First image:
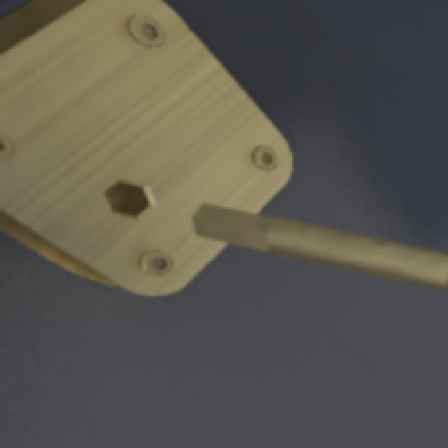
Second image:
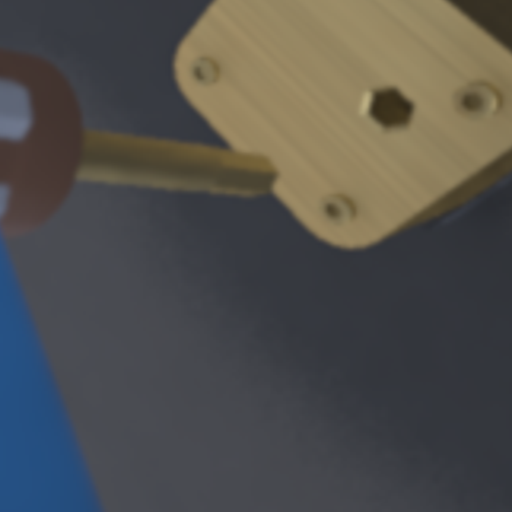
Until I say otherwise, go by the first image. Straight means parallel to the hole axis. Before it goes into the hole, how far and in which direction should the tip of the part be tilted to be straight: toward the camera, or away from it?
21° away from the camera
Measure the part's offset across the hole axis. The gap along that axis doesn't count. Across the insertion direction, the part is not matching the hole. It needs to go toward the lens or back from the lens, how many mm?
Back from the lens, 1.9 mm.
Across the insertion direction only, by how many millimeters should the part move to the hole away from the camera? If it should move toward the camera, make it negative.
+1.9 mm
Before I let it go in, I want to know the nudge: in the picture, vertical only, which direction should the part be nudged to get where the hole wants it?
Up
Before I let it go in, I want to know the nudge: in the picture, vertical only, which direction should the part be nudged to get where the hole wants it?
Up
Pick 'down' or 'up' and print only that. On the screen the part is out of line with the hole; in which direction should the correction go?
up
